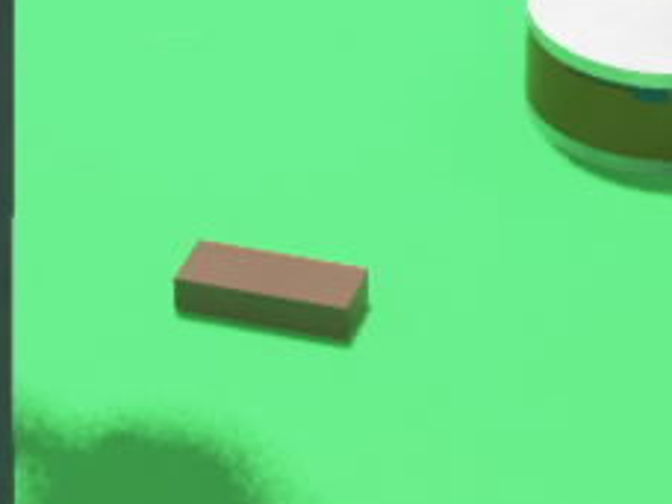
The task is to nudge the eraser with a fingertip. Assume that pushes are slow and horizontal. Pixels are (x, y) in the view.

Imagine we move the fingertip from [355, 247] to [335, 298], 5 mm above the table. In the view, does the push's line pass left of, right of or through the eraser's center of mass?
Right of it

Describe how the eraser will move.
It slides, and turns clockwise by about 30° (seen from above).
